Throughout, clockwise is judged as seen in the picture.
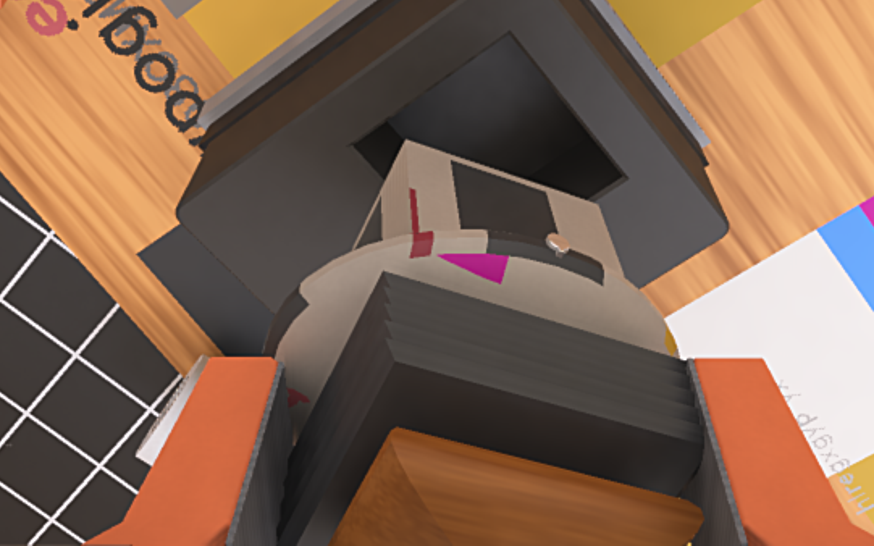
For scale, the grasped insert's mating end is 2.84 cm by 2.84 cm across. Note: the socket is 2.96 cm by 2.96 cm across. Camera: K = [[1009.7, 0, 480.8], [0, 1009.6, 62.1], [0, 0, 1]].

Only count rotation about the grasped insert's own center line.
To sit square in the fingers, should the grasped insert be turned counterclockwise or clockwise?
Counterclockwise
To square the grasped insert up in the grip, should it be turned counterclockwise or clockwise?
Counterclockwise
